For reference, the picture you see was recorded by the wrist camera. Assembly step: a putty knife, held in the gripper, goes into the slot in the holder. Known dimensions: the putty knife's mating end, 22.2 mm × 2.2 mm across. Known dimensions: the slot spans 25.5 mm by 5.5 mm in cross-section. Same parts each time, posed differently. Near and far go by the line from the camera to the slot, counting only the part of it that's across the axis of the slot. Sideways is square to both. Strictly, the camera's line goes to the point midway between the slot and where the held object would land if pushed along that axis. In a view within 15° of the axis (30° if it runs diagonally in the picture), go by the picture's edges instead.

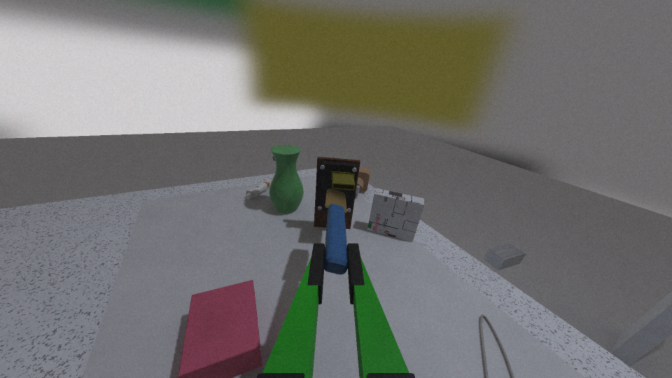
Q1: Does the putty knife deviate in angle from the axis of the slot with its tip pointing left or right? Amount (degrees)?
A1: 0°

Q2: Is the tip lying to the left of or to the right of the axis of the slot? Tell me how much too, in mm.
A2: Left, 9.5 mm

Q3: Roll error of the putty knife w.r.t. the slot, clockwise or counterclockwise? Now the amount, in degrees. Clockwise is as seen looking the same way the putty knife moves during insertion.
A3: Clockwise, 12°

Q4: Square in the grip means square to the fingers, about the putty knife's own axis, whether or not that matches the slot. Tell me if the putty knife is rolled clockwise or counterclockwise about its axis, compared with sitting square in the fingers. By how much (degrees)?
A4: Clockwise, 17°

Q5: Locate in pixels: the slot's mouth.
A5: (343, 186)

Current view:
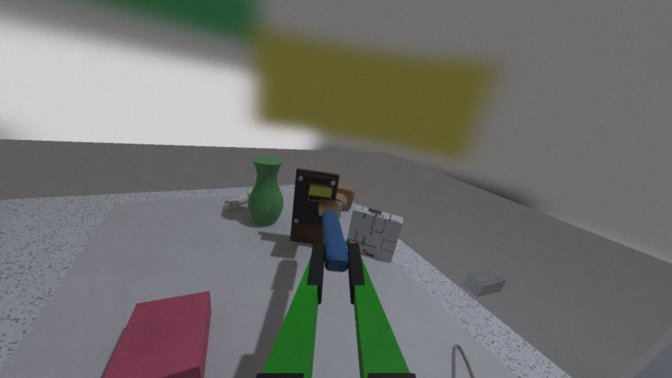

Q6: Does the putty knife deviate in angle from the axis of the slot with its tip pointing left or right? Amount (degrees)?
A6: Left, 4°

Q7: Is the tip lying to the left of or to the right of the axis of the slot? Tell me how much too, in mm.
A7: Right, 10.1 mm

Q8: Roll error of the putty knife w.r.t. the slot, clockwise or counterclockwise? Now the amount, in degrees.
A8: Clockwise, 1°

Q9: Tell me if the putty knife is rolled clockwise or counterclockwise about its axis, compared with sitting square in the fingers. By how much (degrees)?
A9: Clockwise, 10°

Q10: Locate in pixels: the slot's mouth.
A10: (319, 198)

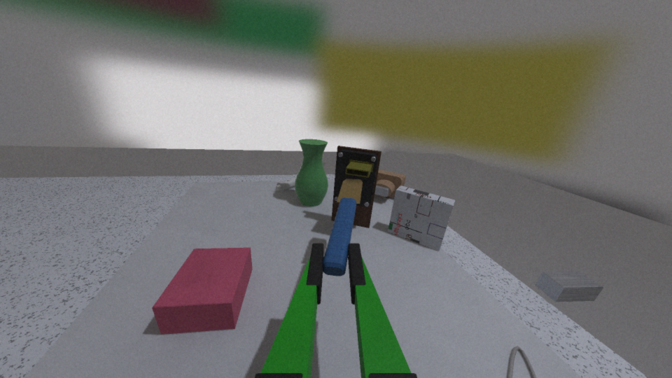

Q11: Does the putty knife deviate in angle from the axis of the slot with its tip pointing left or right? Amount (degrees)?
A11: Left, 8°

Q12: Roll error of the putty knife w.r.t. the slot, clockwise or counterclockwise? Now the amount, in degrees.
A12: Counterclockwise, 5°

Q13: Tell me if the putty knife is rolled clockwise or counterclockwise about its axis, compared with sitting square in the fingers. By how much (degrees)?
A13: Counterclockwise, 2°

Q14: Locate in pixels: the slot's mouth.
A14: (357, 172)
